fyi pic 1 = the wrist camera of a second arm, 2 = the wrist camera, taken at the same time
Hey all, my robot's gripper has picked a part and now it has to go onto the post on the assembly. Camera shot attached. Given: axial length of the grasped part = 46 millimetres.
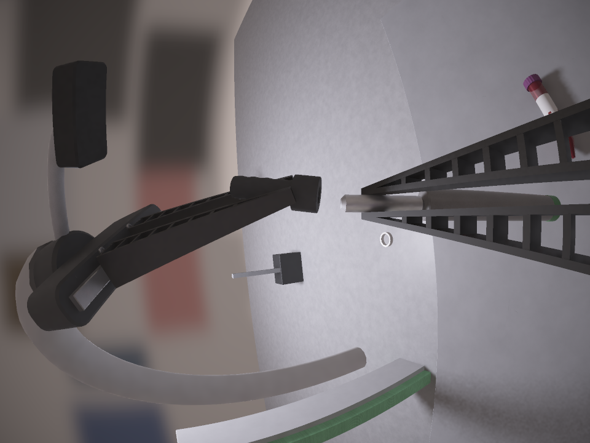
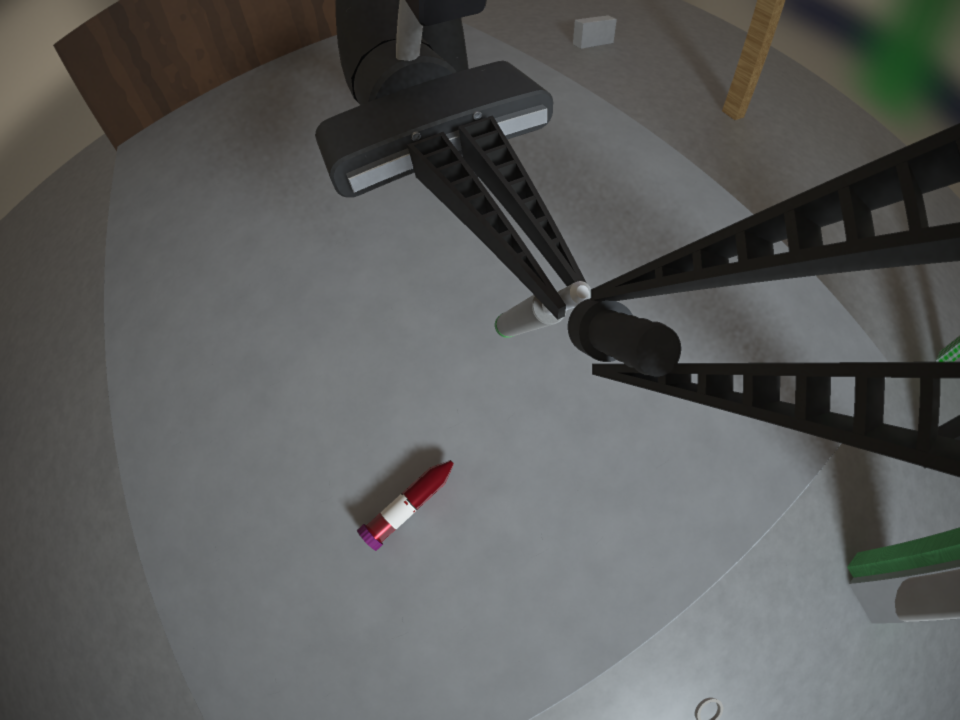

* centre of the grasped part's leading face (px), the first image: (319, 195)
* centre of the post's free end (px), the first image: (340, 203)
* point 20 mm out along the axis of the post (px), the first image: (297, 203)
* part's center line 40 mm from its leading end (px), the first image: (244, 187)
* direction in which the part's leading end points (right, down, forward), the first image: [0.97, 0.12, -0.19]
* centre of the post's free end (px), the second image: (582, 291)
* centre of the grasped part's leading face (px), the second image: (594, 326)
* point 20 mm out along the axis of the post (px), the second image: (605, 282)
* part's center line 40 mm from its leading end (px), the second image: (648, 347)
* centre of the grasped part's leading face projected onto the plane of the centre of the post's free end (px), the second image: (584, 328)
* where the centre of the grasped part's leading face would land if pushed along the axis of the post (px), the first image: (337, 195)
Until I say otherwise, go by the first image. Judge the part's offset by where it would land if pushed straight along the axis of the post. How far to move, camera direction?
11.9 mm toward the camera.
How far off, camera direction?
11.9 mm too far from the camera.
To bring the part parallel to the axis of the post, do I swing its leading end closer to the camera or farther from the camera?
farther
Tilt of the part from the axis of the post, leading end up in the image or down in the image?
down
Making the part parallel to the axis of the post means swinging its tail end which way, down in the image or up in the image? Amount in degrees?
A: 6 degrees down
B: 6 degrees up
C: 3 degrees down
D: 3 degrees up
A
